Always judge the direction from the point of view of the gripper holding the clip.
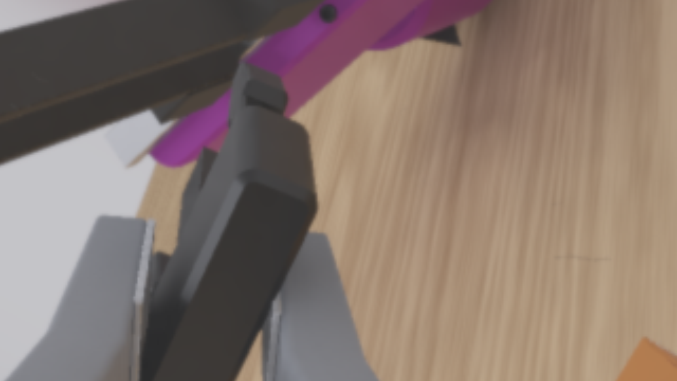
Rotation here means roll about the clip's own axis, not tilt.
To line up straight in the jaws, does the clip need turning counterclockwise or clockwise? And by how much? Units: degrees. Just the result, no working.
counterclockwise, 19°
